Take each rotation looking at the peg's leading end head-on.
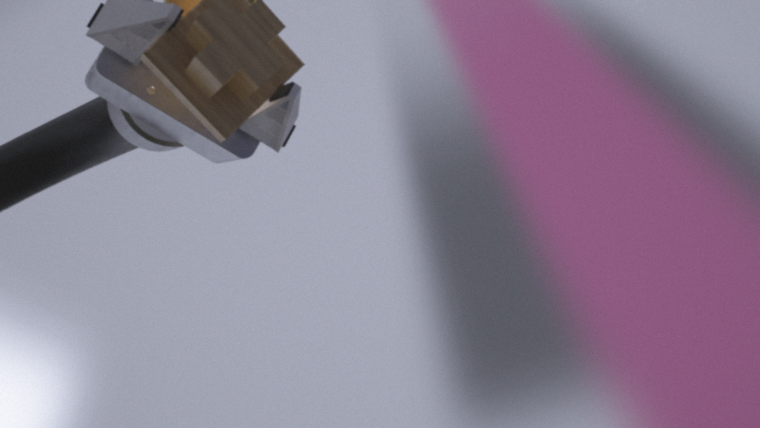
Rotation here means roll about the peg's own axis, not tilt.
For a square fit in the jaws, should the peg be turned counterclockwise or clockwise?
Counterclockwise
